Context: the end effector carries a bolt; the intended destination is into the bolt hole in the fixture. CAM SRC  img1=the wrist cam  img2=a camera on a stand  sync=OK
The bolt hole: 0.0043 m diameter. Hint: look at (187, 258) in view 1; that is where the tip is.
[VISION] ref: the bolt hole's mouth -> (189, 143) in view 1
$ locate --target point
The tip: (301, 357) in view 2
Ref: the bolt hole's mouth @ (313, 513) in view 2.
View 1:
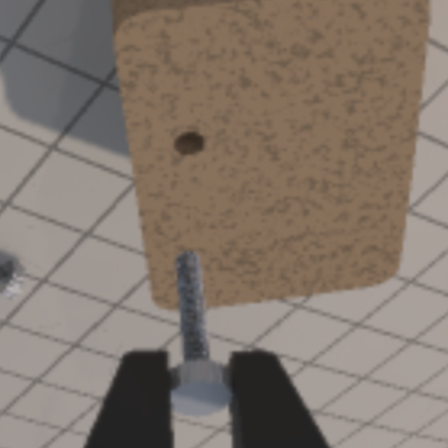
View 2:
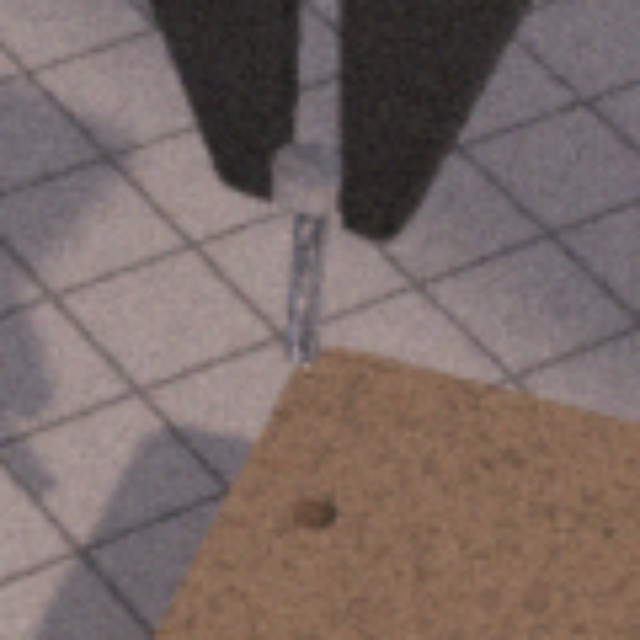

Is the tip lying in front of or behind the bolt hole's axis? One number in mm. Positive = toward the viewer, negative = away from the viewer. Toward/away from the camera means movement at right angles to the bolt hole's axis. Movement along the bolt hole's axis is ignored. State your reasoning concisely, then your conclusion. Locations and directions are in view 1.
View 1: tip at (187, 258), bolt hole at (189, 143)
View 2: tip at (301, 357), bolt hole at (313, 513)
Let g be the gap along the axis, d the offset away from view 1's camera, and s the offset to the right in view 1
s ≈ -2.0 mm
In view 1 it looks 13.8 mm out along the axis: 0.72 g + 0.7 d + 0.01 s = 13.8
In view 2 it looks 13.4 mm out along the axis: 0.73 g - 0.66 d - 0.17 s = 13.4
Solving: g = 18.5 mm, d = 0.7 mm
Final answer: -0.7
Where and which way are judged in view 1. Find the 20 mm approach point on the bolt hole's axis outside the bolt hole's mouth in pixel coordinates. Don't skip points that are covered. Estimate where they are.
(204, 262)
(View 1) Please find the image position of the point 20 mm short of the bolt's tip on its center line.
(199, 395)
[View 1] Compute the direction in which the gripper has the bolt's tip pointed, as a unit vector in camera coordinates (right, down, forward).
[-0.03, -0.54, 0.84]
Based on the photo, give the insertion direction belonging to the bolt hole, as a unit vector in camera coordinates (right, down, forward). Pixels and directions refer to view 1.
[-0.06, -0.59, 0.80]
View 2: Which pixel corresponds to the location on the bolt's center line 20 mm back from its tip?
(314, 168)
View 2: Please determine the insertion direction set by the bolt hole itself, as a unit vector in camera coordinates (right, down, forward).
[-0.10, 0.78, 0.62]
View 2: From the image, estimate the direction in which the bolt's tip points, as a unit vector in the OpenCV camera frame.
[-0.09, 0.81, 0.57]
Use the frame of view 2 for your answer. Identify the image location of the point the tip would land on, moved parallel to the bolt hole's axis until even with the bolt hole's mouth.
(290, 513)
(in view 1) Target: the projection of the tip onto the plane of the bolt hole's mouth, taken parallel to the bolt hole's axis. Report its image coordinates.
(175, 149)
